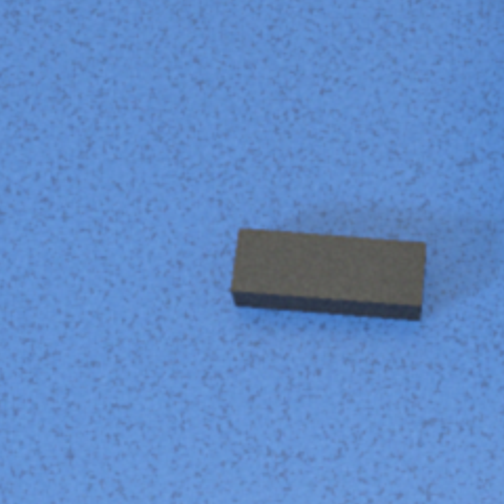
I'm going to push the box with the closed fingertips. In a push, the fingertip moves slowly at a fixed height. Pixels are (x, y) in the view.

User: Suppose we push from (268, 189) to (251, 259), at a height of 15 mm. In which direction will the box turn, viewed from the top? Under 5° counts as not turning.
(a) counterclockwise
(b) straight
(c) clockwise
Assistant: a
